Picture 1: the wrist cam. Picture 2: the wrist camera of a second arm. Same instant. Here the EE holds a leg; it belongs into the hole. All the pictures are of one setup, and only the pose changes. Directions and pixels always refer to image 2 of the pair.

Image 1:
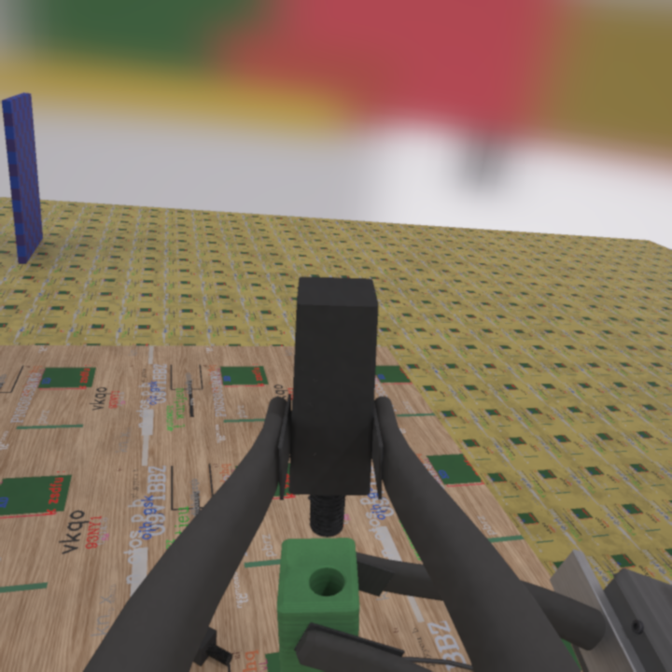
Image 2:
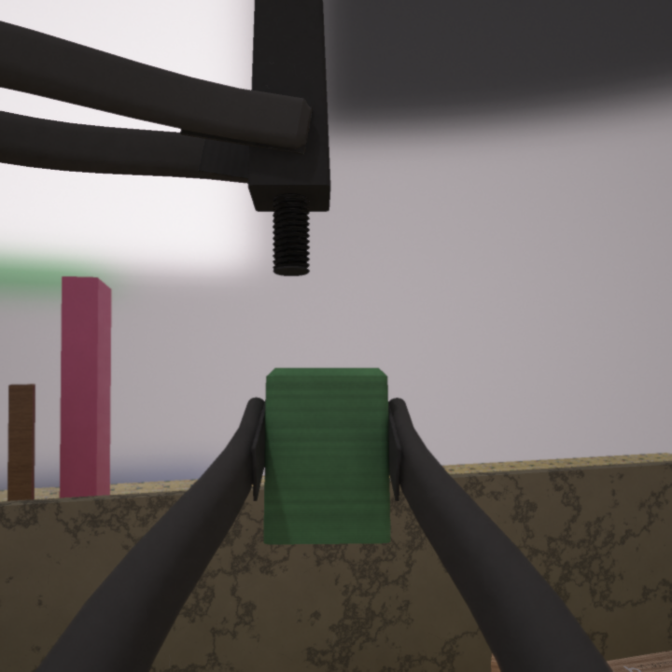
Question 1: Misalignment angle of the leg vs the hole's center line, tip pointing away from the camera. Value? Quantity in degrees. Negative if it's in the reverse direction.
+2
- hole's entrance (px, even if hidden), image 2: (307, 370)
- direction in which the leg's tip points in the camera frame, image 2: [0.01, 0.99, -0.11]
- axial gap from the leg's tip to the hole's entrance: 25.9 mm

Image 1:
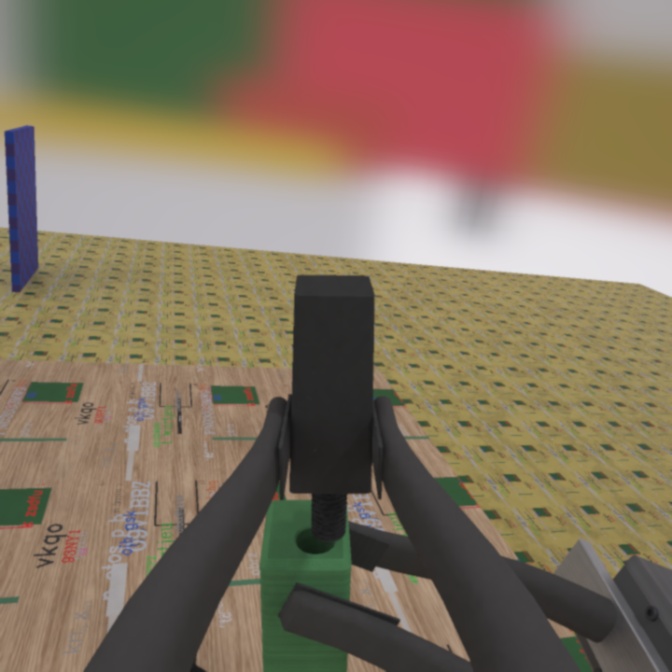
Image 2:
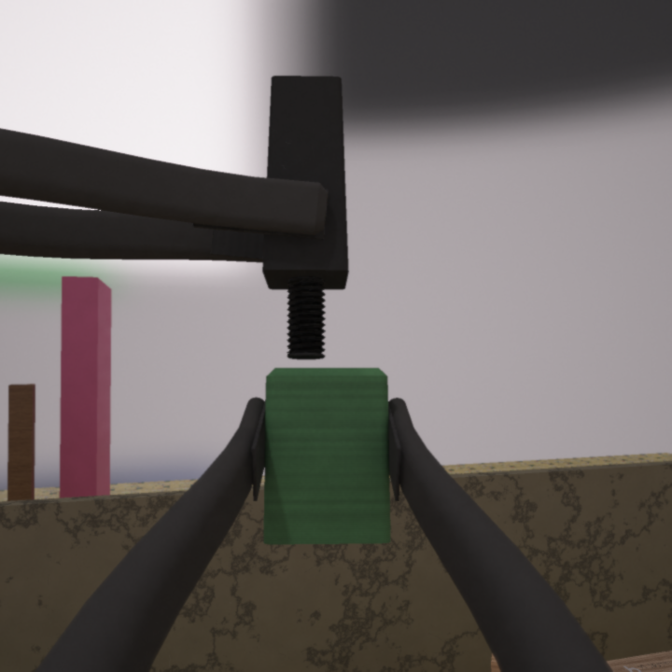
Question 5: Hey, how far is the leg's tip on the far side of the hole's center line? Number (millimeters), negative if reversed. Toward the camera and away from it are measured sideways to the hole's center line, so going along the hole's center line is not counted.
-3.6
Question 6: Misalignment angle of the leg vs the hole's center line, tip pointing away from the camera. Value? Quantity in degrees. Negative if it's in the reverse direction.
0
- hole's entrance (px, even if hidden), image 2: (307, 370)
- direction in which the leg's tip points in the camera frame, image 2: [0.00, 0.99, -0.15]
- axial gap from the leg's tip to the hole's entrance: 2.9 mm
